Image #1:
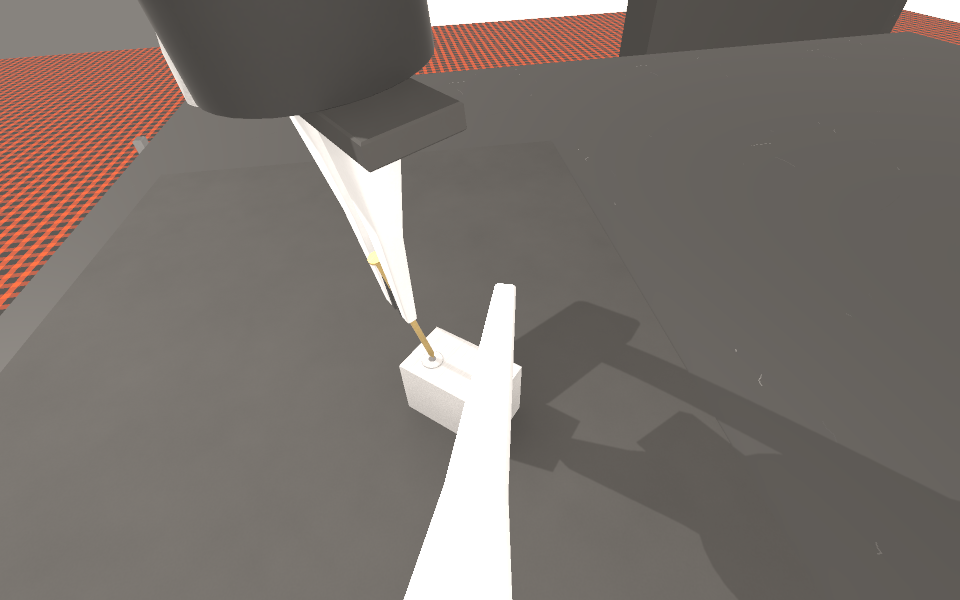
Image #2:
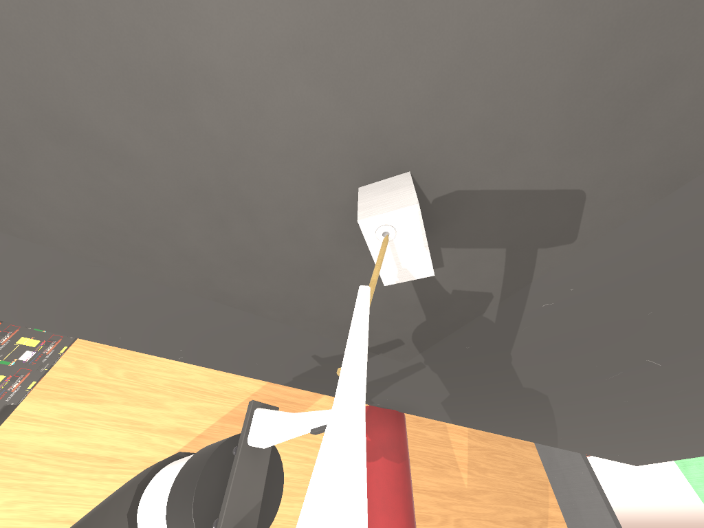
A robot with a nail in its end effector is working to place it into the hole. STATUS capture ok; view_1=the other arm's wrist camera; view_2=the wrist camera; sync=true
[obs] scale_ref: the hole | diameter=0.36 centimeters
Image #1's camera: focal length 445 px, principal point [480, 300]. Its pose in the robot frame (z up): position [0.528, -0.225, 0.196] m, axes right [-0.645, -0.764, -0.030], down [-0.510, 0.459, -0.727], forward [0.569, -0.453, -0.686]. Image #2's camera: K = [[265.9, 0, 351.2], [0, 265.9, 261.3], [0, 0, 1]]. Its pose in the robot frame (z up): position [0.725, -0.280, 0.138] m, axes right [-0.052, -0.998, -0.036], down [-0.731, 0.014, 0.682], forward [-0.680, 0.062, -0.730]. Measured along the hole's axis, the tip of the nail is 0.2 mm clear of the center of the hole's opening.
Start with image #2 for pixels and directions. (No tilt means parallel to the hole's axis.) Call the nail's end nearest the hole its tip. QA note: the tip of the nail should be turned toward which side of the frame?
Left

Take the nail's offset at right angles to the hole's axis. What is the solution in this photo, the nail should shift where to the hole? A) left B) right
A
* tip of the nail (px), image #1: [433, 357]
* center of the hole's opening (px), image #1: [432, 358]
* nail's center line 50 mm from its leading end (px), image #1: [396, 293]
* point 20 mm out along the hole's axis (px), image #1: [427, 329]
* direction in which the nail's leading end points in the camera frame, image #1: [0.20, 0.59, 0.78]
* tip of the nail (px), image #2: [387, 234]
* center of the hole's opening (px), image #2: [385, 234]
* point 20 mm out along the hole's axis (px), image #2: [388, 262]
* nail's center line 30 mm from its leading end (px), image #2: [374, 279]
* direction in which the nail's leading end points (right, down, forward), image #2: [0.27, -0.68, 0.68]
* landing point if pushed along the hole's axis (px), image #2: [387, 234]
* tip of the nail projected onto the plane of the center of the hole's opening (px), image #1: [433, 357]
